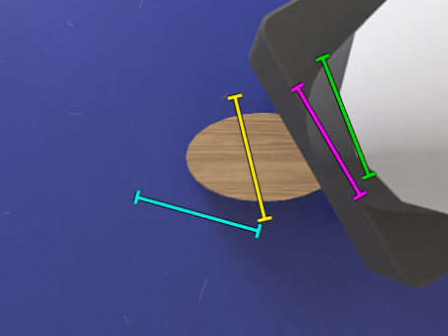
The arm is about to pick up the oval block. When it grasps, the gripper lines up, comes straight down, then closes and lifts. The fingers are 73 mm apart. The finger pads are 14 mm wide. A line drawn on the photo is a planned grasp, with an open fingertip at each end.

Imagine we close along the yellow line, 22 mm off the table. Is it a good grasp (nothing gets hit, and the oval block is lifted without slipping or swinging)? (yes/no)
yes
